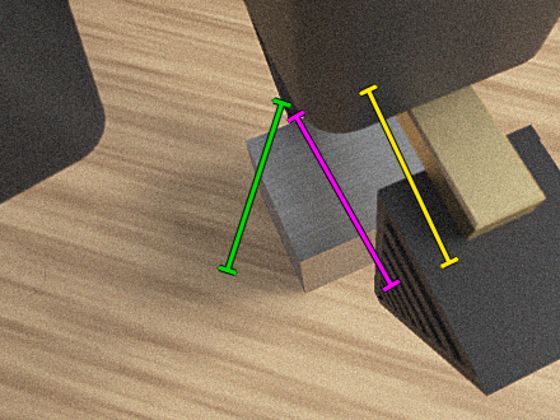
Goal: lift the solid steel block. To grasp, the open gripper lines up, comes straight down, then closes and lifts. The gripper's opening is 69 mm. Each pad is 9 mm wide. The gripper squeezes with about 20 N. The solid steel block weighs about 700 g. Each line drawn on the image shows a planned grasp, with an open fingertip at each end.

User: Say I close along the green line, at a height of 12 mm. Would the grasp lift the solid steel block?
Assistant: No.
